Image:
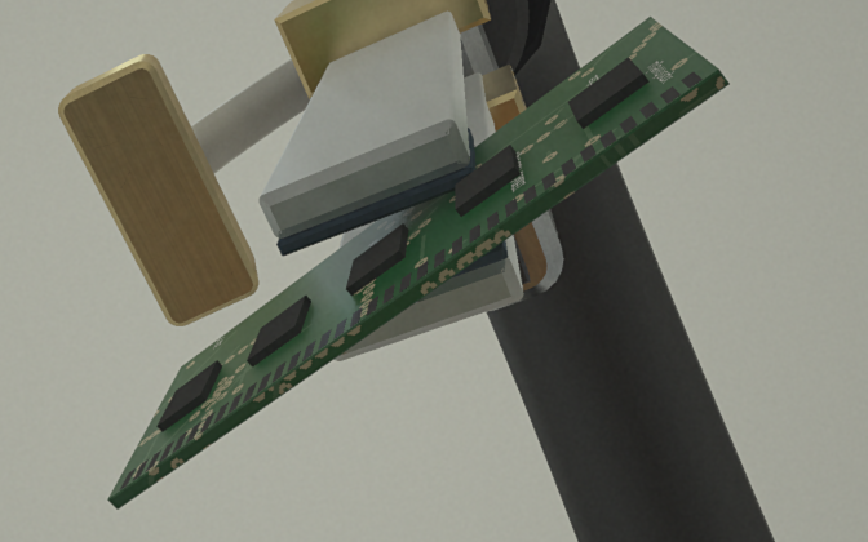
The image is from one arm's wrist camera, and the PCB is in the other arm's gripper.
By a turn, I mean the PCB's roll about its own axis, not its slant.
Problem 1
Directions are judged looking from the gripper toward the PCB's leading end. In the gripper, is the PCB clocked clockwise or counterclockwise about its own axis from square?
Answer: Clockwise
